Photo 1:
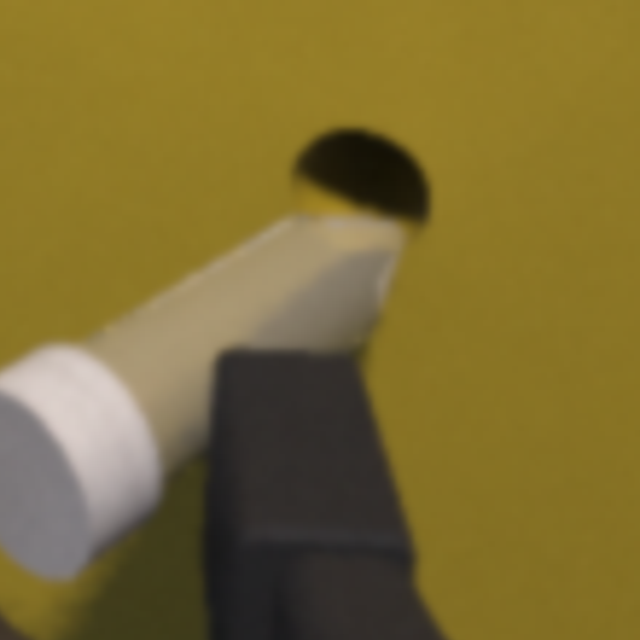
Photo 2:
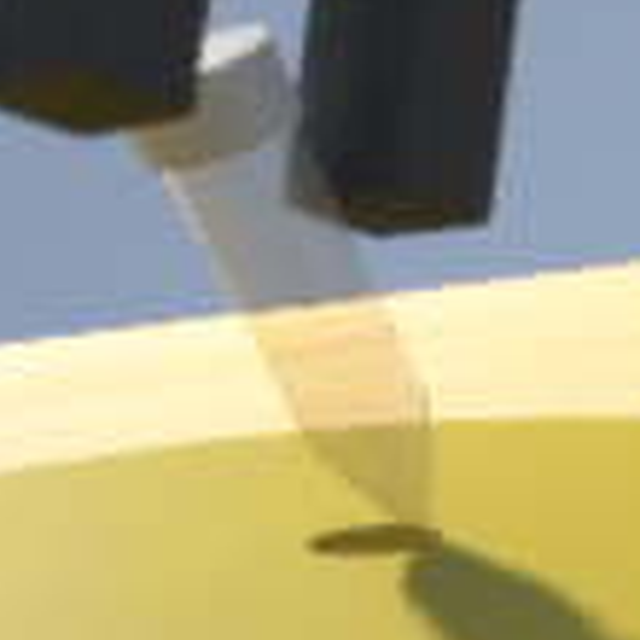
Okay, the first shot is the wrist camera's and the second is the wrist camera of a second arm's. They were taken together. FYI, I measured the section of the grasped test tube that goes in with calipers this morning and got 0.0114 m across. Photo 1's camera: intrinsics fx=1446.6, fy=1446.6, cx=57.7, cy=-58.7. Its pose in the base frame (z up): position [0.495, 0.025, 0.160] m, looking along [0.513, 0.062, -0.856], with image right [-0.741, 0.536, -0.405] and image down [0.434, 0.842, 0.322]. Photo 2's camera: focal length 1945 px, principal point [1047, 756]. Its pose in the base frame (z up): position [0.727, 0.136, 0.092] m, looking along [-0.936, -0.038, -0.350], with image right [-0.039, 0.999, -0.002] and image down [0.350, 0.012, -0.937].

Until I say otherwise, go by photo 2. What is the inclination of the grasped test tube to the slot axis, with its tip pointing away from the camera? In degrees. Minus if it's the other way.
12
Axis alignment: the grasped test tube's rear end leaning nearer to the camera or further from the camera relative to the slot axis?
nearer
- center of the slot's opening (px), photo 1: [360, 192]
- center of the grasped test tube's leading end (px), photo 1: [389, 235]
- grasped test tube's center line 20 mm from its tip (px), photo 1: [246, 331]
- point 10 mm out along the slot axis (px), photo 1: [332, 249]
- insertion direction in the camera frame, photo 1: [0.40, -0.32, 0.86]
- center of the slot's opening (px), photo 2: [375, 539]
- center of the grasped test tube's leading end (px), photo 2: [419, 521]
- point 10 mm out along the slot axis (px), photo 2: [362, 434]
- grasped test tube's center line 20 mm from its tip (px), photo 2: [323, 330]
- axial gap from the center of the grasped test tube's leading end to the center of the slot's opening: 2 mm
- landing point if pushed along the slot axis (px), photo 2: [421, 537]
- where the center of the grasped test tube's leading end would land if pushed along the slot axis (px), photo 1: [393, 226]
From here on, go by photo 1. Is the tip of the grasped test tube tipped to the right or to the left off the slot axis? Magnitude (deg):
21° right
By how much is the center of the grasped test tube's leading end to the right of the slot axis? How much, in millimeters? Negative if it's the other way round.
4
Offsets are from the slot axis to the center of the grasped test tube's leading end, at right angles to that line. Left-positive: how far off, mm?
-4 mm
